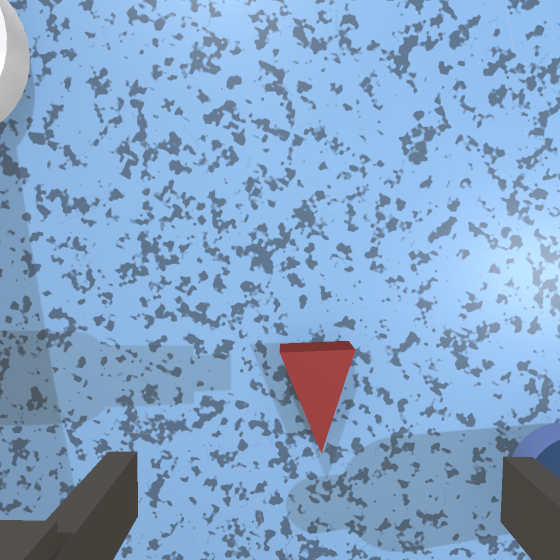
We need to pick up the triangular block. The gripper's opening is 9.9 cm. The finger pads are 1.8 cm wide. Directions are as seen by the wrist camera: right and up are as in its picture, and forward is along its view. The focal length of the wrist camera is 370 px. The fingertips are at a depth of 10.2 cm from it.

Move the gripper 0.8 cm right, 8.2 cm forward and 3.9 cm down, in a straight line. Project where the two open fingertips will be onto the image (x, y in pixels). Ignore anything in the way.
[218, 470] and [418, 473]

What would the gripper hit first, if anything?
Nothing

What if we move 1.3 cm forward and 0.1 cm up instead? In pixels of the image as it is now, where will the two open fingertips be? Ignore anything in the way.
[155, 455] and [474, 459]
